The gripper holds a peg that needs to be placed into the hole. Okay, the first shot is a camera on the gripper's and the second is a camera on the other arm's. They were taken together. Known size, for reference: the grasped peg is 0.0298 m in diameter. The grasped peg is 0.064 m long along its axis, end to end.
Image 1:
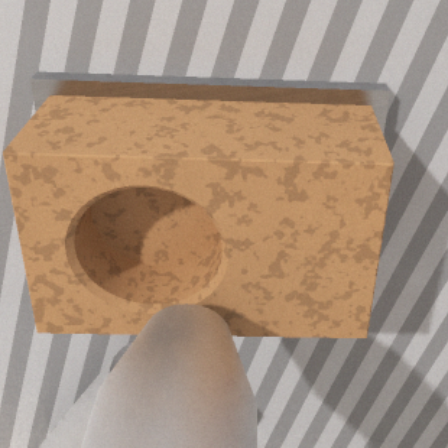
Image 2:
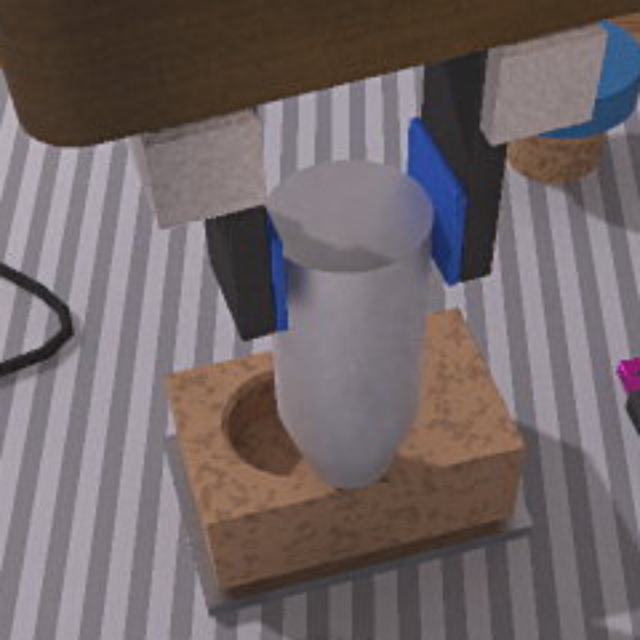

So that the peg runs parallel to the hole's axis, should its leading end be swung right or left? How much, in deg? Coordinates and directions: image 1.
0°
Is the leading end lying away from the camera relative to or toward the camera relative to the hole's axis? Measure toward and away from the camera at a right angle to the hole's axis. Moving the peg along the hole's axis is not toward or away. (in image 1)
Away
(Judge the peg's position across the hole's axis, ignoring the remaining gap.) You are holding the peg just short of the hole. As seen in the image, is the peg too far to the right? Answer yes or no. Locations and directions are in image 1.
Yes
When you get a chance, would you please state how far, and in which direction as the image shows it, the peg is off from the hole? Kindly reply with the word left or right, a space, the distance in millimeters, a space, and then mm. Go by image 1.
right 12 mm
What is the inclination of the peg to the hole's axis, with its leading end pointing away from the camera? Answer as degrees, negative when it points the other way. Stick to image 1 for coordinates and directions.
1
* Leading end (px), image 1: (187, 336)
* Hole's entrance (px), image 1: (147, 253)
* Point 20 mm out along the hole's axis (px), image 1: (126, 329)
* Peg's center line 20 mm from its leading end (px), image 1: (175, 422)
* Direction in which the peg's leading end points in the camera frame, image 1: [-0.03, -0.42, 0.91]
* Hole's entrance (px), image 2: (292, 420)
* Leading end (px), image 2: (349, 456)
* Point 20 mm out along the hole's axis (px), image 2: (287, 359)
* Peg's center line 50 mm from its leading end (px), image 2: (347, 278)
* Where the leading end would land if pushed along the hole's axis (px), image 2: (349, 470)
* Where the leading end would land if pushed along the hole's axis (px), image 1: (190, 318)
